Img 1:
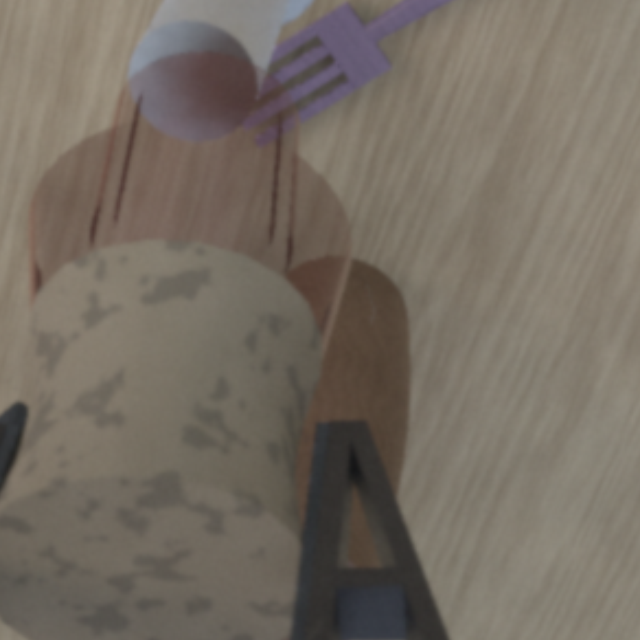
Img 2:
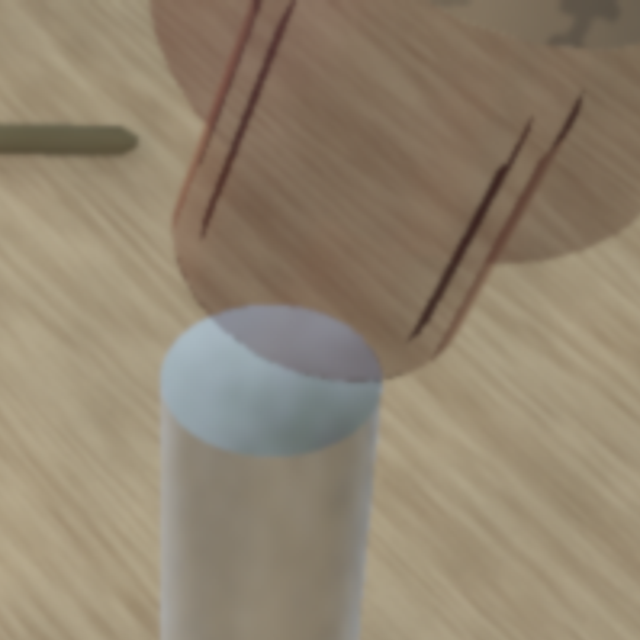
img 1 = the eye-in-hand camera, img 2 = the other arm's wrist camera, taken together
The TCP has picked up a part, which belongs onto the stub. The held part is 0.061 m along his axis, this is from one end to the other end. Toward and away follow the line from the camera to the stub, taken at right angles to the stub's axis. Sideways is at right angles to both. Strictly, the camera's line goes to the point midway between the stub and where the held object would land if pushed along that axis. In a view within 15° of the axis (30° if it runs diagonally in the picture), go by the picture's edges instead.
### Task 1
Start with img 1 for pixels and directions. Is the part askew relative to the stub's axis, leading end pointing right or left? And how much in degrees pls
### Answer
9° left
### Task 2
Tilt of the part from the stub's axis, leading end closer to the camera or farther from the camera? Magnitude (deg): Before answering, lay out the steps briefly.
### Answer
Leading end at (208, 123)
50 mm back along its center line: (160, 476)
If it were straight, that would be at (117, 353)
The difference has a component of 114.7 px farther from the camera
At about 9.33 px/mm, that's 114.7 / 9.33 = 12.3 mm
Its tail end leans asin(12.3 / 50) = 14° that way, so its leading end points closer to the camera
Answer: 14° closer
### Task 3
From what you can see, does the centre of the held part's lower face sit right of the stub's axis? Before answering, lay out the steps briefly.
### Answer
Leading end at (208, 123), stub at (193, 82)
Gap along the axis ≈ 9.4 mm
Pushed straight on, it lands at (220, 93)
Its miss has a component of 29.5 px right
Scale that way ≈ 8.28 px/mm
Offset = 29.5 / 8.28 = 3.6 mm
Answer: yes
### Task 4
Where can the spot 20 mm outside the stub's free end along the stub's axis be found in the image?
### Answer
(163, 149)
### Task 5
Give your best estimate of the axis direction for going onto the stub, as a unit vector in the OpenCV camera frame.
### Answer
[0.01, -0.44, 0.90]
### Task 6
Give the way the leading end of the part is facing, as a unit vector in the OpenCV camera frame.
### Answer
[-0.03, -0.68, 0.73]
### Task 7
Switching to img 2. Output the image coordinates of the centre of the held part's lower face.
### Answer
(321, 258)
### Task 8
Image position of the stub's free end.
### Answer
(271, 379)
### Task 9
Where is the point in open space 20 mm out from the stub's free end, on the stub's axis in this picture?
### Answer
(281, 144)
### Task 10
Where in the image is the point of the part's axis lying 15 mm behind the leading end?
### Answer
(393, 99)
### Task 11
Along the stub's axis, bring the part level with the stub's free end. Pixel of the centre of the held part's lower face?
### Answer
(314, 363)
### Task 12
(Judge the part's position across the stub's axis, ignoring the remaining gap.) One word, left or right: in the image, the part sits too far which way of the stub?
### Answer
right
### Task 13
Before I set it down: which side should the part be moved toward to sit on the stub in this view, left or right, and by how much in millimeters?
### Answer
Left, 3.1 millimeters
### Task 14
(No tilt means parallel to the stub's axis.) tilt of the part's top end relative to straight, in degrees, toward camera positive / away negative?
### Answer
+8°
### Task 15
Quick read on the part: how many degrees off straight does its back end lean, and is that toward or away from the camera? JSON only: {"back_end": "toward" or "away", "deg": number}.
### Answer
{"back_end": "toward", "deg": 8}
